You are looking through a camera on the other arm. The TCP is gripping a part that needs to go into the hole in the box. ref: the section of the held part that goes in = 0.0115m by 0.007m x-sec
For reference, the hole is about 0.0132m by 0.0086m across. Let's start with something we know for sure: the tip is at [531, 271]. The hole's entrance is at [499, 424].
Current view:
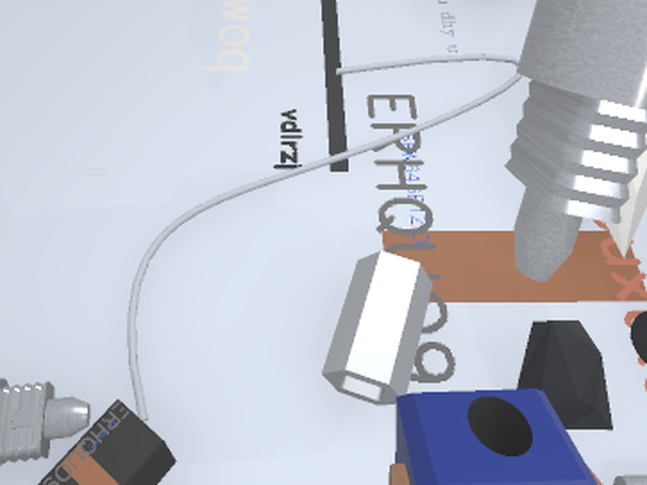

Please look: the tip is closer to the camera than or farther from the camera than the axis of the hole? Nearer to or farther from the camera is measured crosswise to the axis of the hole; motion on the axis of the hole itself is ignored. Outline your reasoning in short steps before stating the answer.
Tip at [531, 271], hole at [499, 424]
Gap along the axis ≈ 23.4 mm
Pushed straight in, it lands at [520, 416]
Its miss has a component of 11.3 px farther from the camera
Scale that way ≈ 4.33 px/mm
Offset = 11.3 / 4.33 = 2.6 mm
Answer: farther
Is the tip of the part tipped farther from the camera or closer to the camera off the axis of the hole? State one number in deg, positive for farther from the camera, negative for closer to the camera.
-5
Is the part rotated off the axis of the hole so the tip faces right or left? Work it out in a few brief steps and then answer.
Tip at [531, 271]
30 mm back along its center line: [600, 54]
If it were straight, that would be at [547, 50]
The difference has a component of 54.8 px right
At about 8.61 px/mm, that's 54.8 / 8.61 = 6.4 mm
Its back end leans asin(6.4 / 30) = 12° that way, so its tip points left
Answer: left
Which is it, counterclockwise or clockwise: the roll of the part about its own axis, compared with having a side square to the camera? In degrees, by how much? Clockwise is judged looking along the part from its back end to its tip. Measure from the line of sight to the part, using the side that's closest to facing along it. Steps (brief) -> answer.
Across its tip, its midline runs from [517, 268] to [545, 273]
Square to the camera, that would run from [516, 266] to [546, 276]
So it's rolled about 24° counterclockwise
Answer: counterclockwise, 24°
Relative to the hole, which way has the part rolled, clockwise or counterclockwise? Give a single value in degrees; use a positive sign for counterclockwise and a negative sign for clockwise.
-1
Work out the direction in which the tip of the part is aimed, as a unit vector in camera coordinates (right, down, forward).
[-0.20, 0.94, 0.26]
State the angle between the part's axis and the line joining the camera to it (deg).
71°
